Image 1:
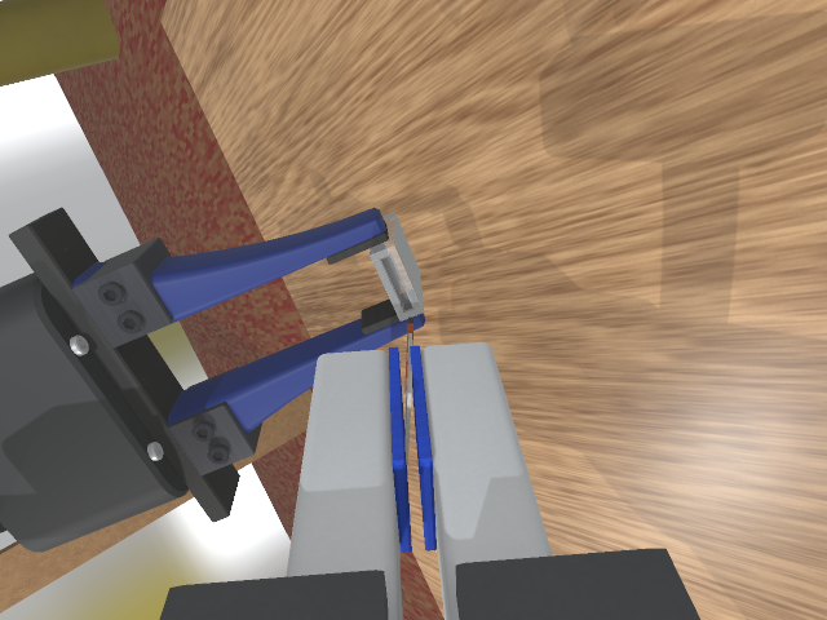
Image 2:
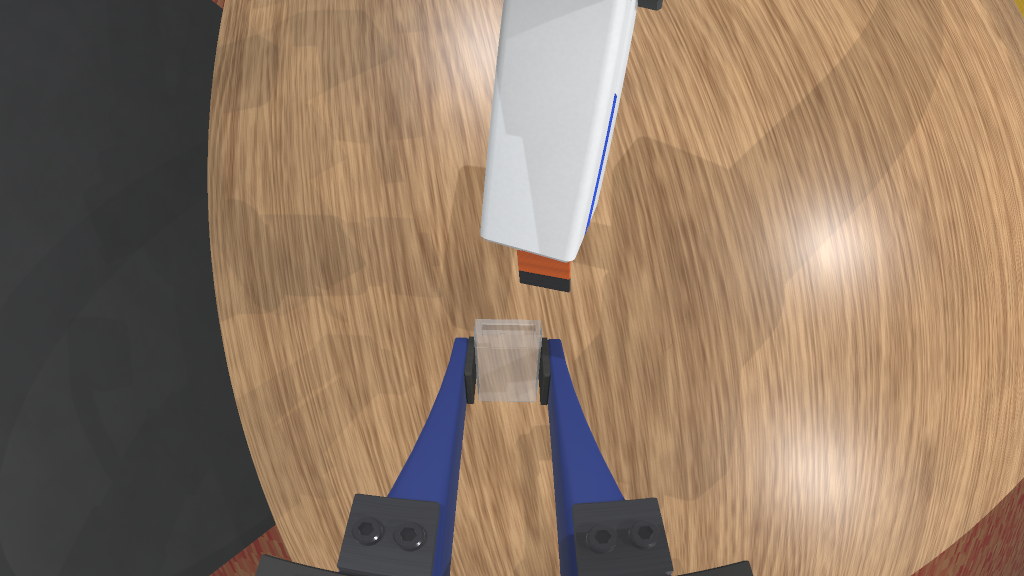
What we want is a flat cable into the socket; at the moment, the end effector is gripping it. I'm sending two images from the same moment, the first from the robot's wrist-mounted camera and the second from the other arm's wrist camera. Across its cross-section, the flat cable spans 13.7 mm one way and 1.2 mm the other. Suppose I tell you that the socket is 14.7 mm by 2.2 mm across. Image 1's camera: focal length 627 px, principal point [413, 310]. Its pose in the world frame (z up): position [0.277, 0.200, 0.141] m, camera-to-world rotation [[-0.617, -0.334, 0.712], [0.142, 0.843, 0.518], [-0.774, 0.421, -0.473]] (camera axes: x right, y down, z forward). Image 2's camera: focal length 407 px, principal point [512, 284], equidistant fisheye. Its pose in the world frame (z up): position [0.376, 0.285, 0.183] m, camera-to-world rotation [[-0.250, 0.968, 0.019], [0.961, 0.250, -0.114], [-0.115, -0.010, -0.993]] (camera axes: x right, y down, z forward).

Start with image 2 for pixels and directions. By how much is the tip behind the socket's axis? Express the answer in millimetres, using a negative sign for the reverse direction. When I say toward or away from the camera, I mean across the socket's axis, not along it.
-0.5
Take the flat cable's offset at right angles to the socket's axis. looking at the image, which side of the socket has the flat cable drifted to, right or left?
right
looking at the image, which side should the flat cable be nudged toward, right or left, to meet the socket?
left
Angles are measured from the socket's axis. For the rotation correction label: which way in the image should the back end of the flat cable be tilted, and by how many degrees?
Right, 6°
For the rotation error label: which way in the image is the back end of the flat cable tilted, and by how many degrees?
Left, 6°
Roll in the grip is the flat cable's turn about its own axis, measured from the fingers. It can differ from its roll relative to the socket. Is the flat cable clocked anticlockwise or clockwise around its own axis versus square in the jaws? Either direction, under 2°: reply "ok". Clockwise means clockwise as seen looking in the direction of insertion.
Clockwise
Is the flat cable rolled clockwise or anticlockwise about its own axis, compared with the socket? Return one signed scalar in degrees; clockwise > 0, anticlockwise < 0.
25
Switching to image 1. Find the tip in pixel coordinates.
[409, 345]
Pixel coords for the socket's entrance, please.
[397, 284]
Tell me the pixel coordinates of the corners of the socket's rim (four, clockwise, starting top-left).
[381, 259], [389, 256], [413, 308], [404, 311]
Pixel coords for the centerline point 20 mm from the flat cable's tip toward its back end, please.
[408, 383]
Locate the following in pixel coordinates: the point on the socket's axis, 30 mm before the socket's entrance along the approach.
[397, 341]
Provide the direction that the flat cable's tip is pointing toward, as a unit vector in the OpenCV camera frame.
[0.00, -0.32, 0.95]
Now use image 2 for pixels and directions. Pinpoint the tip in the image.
[544, 286]
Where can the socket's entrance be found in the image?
[508, 326]
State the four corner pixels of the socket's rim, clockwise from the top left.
[482, 323], [534, 324], [534, 329], [481, 329]
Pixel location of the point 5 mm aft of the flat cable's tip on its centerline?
[543, 270]
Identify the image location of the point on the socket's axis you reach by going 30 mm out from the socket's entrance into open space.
[509, 232]
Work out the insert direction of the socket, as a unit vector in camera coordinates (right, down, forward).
[-0.02, 0.81, 0.58]
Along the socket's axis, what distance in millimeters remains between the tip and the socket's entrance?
14.9 mm
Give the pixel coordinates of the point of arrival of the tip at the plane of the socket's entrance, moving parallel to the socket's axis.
[541, 329]
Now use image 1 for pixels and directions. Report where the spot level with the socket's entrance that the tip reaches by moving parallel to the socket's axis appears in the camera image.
[408, 317]
